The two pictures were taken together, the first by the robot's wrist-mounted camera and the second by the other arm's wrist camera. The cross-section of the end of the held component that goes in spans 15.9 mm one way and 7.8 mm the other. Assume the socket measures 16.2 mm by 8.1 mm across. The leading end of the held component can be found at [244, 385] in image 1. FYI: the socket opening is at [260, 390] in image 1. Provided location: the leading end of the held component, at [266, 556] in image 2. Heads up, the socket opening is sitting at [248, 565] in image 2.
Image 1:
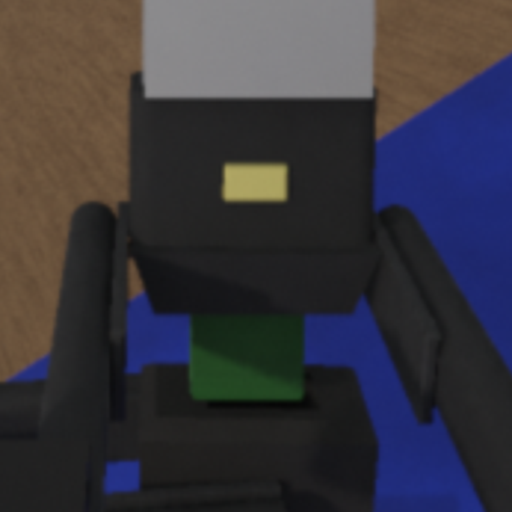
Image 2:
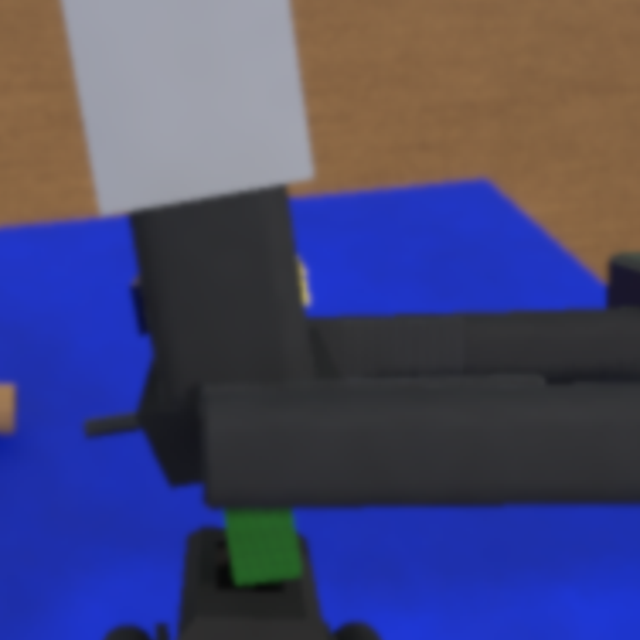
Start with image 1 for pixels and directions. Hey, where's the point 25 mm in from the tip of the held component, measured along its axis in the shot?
[246, 218]
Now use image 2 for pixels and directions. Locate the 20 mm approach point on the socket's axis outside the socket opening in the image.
[250, 410]
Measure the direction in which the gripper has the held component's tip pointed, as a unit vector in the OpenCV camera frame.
[0.18, 0.97, 0.19]
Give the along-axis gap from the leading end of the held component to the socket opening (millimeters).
2
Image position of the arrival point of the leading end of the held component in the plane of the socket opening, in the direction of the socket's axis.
[266, 574]
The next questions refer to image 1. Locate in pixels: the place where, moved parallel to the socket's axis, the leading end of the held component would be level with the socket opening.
[243, 399]
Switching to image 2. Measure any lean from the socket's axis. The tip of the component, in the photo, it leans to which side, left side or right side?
right
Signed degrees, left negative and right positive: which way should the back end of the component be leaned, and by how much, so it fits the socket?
+9°
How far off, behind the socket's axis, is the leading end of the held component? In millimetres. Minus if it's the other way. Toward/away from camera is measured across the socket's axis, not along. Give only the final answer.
-3
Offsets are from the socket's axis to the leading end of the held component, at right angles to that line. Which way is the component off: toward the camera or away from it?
Toward the camera, 3 mm.
